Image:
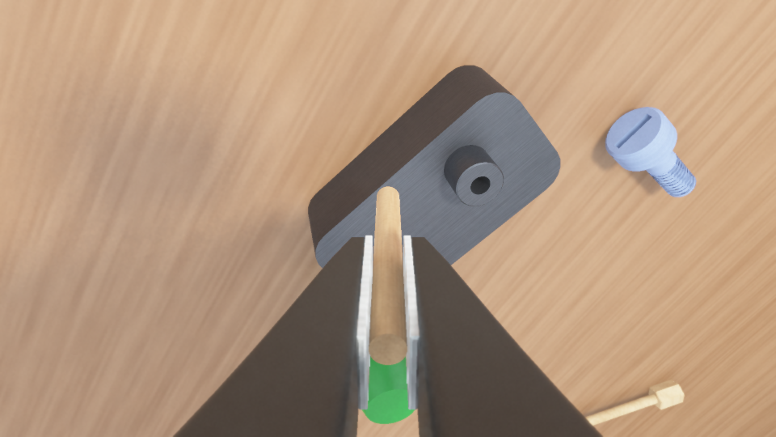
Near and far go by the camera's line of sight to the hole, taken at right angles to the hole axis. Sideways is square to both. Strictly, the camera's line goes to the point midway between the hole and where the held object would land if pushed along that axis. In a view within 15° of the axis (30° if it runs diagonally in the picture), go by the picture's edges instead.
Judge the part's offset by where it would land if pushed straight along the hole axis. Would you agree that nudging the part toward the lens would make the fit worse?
Yes

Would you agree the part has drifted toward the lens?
Yes

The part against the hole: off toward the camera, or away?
toward the camera

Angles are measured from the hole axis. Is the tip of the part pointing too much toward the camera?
No

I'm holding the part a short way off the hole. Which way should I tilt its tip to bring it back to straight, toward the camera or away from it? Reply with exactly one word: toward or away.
toward

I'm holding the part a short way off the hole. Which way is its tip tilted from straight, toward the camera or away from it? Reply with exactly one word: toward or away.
away

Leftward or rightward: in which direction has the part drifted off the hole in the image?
Leftward

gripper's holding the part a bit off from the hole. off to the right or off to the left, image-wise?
to the left

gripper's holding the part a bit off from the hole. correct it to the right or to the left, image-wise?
to the right

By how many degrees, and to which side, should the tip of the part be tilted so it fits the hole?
6° to the left
